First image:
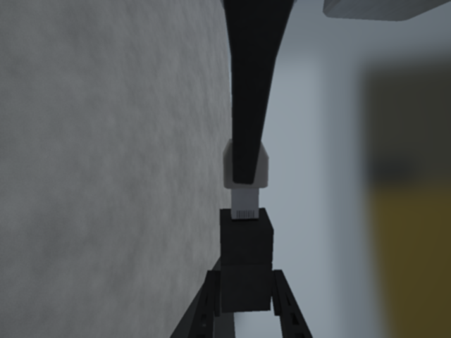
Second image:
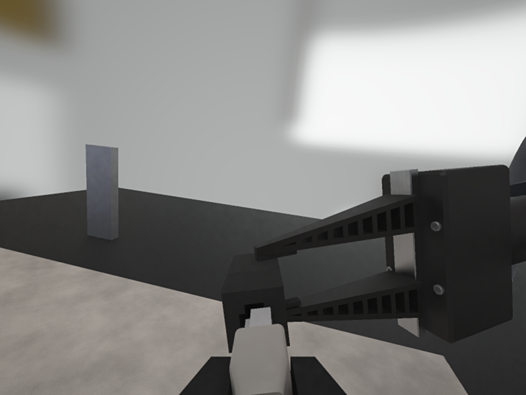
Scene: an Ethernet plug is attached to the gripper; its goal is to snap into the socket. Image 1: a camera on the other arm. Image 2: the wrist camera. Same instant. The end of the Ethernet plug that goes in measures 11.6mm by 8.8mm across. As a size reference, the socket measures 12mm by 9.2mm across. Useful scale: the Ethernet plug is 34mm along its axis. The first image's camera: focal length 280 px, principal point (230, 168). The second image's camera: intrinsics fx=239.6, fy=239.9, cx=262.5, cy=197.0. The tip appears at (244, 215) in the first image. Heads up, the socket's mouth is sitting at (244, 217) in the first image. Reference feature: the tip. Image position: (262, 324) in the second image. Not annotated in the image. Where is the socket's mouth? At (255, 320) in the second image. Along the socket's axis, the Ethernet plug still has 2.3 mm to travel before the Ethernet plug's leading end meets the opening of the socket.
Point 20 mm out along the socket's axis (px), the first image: (244, 175)
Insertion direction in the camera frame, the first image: [0.01, 0.96, 0.28]
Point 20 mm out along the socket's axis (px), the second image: (254, 363)
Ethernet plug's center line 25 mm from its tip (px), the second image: (262, 386)
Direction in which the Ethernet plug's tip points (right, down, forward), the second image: [-0.01, -0.07, 1.00]
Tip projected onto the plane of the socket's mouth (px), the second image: (262, 320)
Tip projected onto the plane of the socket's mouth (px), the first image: (244, 220)
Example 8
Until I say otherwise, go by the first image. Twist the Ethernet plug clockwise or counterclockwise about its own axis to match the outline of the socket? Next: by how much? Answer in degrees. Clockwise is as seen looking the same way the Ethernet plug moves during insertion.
0.0 deg
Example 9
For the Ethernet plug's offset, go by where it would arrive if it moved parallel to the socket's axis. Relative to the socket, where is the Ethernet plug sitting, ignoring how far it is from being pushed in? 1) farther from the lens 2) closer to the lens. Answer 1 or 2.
2
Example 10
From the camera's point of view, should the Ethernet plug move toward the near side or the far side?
Toward the far side.
